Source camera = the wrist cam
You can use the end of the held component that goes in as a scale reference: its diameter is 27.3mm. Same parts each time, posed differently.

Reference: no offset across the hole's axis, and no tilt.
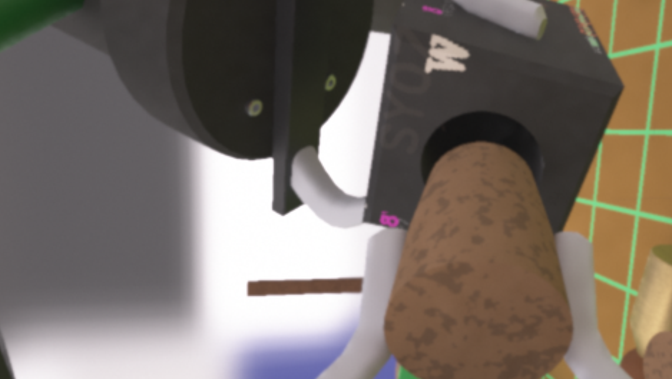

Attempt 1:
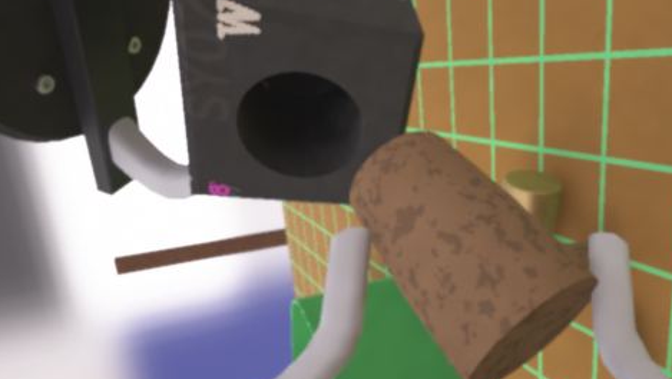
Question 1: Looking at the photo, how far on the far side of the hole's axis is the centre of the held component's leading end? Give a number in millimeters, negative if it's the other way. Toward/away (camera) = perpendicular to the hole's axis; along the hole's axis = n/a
-4.4
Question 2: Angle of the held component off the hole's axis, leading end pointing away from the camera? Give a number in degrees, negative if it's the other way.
-12
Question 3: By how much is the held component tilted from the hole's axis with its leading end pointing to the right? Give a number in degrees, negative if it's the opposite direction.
-26
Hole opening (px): (302, 128)
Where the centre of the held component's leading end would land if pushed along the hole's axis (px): (386, 109)

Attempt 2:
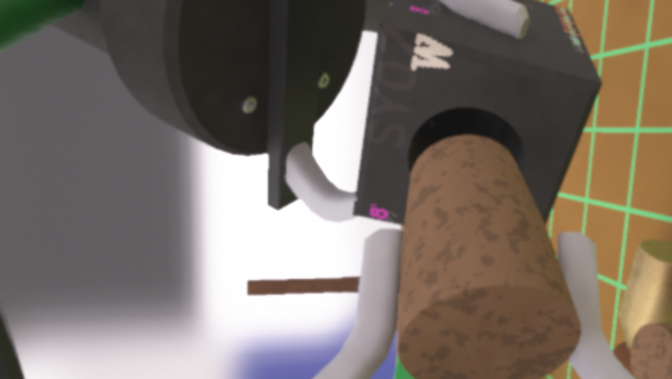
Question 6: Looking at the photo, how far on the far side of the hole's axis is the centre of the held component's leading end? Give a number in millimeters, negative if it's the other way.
-3.8
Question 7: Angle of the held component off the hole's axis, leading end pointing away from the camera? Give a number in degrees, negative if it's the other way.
-7
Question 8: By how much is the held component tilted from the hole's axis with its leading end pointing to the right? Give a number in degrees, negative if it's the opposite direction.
-8
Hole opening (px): (467, 163)
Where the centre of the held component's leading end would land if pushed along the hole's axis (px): (467, 148)

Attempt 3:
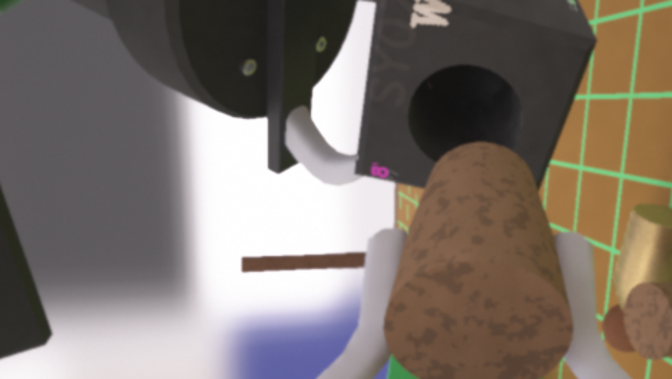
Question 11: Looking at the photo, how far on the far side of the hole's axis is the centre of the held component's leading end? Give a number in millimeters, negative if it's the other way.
+4.0
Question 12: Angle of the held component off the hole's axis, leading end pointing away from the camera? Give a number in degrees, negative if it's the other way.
+2
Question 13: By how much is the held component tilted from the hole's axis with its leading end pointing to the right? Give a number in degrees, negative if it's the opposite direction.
+1
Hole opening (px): (465, 121)
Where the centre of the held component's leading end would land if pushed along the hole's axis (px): (481, 136)

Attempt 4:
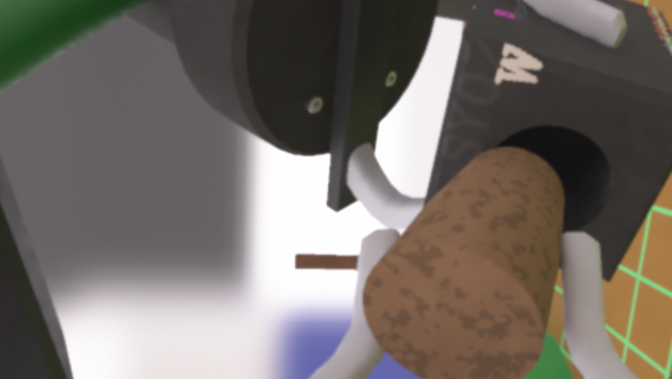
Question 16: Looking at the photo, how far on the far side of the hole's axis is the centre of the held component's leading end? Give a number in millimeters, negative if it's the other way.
+1.7
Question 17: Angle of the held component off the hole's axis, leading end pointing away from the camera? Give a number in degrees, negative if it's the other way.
+5
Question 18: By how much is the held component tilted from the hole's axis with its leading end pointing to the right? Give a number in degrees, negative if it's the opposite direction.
+9
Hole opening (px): (546, 185)
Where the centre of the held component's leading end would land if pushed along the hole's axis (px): (512, 189)

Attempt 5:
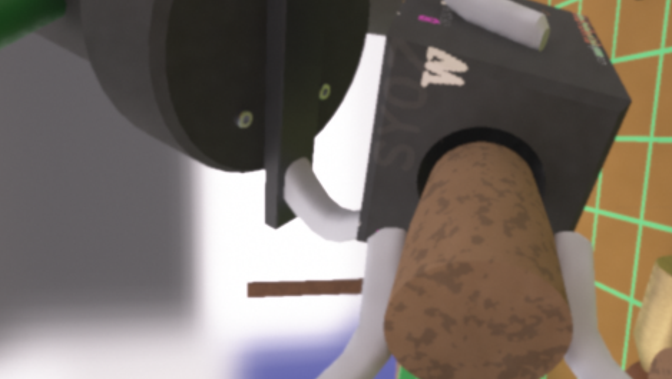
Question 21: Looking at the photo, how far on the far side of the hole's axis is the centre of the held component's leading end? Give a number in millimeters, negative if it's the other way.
0.0
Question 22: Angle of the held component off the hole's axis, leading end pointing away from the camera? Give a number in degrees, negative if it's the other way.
0
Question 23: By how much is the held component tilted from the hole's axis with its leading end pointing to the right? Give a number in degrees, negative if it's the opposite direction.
0
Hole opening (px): (481, 186)
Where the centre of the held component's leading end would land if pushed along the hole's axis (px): (481, 186)

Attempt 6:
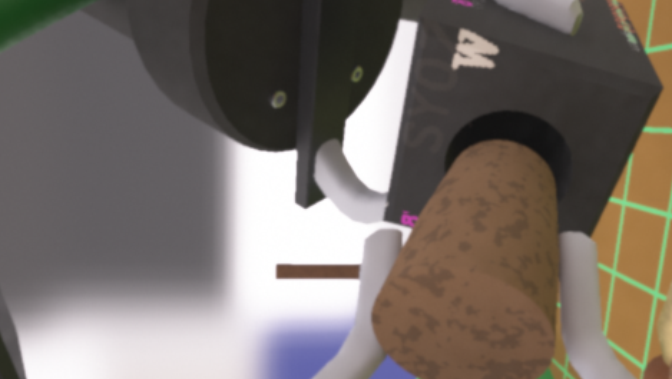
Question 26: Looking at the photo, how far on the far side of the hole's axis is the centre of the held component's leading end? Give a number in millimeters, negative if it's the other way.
+1.7
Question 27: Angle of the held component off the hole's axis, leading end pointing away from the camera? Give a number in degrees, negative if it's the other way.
-2
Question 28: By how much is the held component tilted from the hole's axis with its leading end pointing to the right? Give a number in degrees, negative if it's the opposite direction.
+6
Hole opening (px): (508, 171)
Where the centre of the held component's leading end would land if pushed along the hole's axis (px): (502, 177)

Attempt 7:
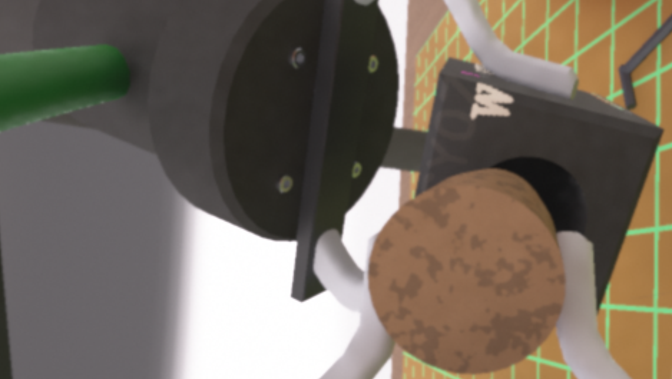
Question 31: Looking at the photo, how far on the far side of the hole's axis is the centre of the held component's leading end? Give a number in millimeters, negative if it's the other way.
-1.7
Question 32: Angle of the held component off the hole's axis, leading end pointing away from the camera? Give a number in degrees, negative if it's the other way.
+8
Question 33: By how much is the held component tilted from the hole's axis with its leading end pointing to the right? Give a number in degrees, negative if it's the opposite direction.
+6
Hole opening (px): (524, 218)
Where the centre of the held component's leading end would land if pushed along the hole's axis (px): (491, 218)
